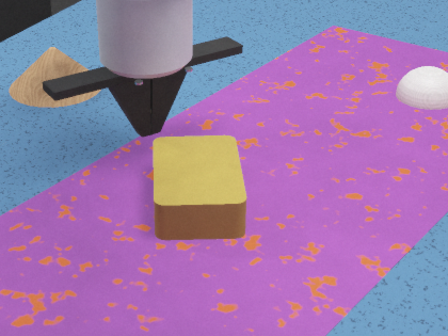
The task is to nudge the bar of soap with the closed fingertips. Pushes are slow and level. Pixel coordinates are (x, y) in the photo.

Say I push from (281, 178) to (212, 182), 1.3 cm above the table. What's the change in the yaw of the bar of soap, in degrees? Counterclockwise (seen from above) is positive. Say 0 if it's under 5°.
0
